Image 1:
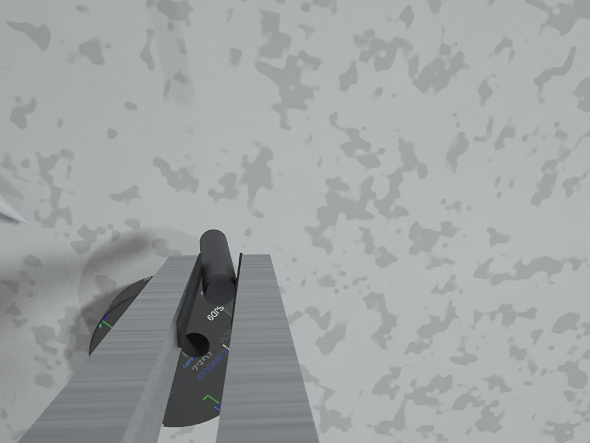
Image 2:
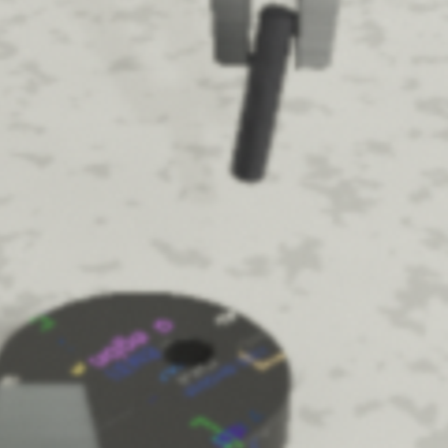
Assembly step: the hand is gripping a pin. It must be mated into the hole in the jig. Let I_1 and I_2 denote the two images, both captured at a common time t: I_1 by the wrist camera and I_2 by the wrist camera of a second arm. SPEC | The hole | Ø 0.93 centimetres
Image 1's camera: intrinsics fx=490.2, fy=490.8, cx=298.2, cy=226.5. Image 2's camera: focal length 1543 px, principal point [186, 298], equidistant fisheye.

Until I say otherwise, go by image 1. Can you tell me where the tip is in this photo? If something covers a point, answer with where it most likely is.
[213, 241]
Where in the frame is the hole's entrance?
[194, 345]
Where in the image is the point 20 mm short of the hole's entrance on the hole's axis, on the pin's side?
[185, 384]
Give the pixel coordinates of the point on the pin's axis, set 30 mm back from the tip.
[219, 281]
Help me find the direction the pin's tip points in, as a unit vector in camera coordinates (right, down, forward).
[-0.21, -0.26, 0.94]
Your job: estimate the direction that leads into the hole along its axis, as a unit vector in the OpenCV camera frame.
[-0.07, -0.33, 0.94]
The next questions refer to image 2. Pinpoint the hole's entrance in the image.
[187, 351]
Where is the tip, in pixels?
[246, 177]
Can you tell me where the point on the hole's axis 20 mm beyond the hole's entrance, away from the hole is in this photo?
[188, 256]
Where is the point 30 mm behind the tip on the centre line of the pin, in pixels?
[274, 36]
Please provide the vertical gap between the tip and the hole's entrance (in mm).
13.2 mm
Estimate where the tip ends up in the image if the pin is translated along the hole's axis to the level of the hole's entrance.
[244, 235]
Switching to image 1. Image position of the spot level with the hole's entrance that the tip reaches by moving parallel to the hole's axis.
[217, 225]
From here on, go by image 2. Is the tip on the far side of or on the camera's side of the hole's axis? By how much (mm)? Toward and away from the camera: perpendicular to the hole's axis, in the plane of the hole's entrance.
Far side, 41.2 mm
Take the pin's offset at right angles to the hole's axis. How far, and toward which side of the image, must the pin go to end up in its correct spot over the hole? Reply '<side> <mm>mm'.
left 10.2mm
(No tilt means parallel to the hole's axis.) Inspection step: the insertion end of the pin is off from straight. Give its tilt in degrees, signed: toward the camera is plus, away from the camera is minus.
3°
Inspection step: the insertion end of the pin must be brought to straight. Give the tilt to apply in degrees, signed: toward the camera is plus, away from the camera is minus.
-3°
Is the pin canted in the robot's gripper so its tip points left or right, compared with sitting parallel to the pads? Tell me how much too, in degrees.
Left, 8°
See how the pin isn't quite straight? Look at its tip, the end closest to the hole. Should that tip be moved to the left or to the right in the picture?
Right
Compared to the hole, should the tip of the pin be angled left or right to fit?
Right.
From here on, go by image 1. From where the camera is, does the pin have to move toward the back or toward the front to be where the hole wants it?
back
